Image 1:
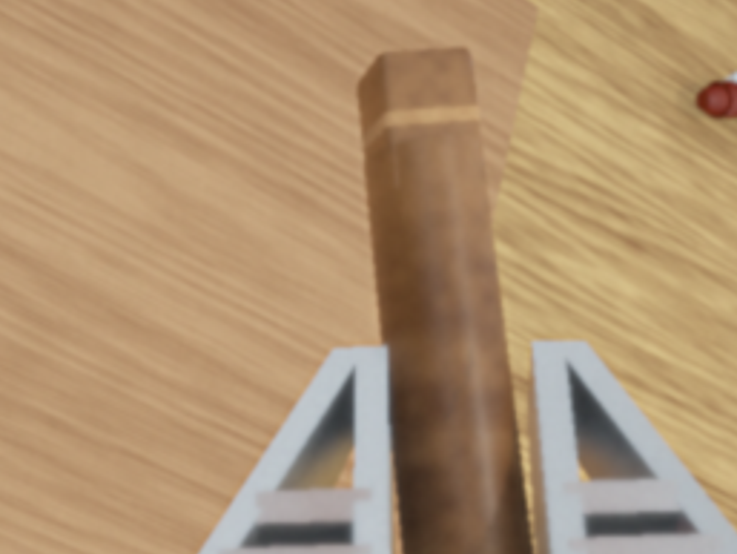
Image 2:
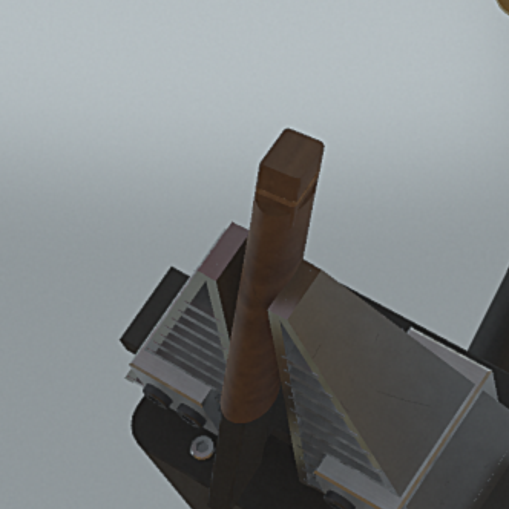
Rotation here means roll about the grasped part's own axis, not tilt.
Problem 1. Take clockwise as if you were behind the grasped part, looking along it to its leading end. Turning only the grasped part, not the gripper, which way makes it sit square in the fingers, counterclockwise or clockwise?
Counterclockwise
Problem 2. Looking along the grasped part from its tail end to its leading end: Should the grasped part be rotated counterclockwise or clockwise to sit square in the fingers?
Counterclockwise
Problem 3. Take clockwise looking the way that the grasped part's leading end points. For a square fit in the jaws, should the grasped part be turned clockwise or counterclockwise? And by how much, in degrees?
Counterclockwise, 12.2°
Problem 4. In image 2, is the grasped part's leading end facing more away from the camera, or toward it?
Toward
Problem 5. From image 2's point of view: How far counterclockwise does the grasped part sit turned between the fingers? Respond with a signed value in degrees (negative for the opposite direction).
12.2
